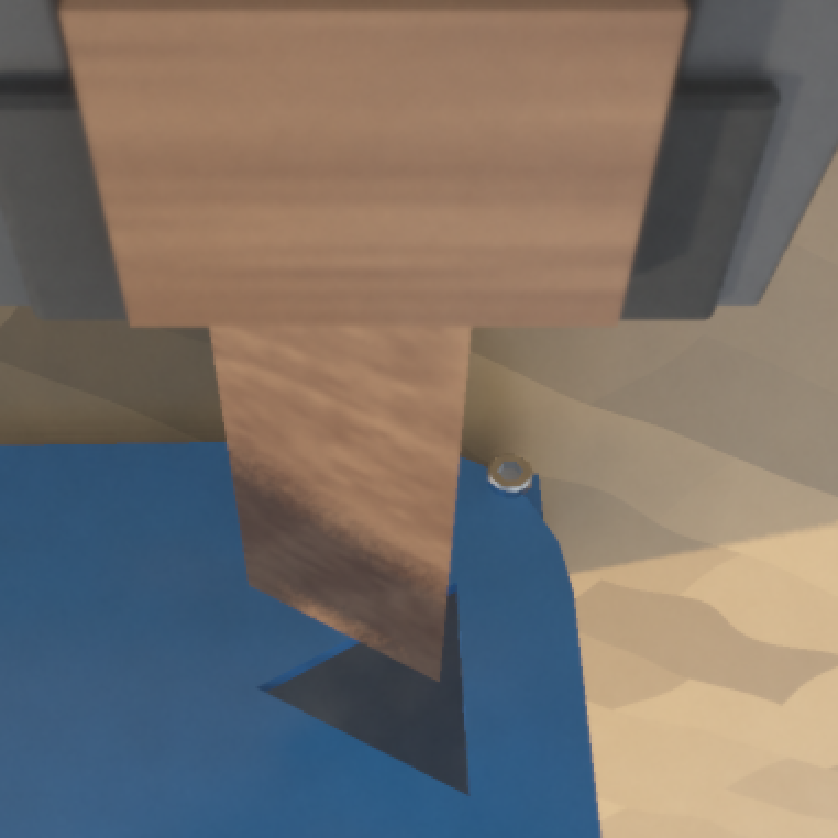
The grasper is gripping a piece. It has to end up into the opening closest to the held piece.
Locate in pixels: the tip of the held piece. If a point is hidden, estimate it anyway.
(373, 585)
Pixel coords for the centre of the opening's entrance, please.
(394, 685)
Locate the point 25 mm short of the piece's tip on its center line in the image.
(373, 405)
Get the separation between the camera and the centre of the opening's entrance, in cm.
13.1 cm
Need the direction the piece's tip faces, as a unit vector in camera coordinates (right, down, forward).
[0.00, 0.53, 0.85]
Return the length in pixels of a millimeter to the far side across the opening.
9.3
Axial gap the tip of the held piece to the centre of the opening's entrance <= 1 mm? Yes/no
No
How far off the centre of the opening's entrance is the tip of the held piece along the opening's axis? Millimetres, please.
16 mm
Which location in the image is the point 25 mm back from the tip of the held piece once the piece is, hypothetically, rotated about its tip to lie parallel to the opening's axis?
(373, 405)
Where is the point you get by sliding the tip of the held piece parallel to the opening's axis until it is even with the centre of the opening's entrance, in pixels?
(373, 670)
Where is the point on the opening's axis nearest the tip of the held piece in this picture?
(396, 601)
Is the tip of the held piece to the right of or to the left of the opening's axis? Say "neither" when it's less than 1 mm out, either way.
Left
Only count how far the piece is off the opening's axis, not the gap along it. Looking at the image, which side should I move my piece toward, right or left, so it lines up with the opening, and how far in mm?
Right, 2 mm
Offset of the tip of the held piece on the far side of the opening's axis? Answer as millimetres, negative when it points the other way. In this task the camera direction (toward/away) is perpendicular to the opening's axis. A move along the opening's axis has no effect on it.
2
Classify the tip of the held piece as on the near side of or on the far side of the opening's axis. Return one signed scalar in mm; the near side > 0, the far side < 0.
-2
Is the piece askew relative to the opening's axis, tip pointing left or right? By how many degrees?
0°
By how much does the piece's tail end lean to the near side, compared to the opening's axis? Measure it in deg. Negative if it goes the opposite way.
0
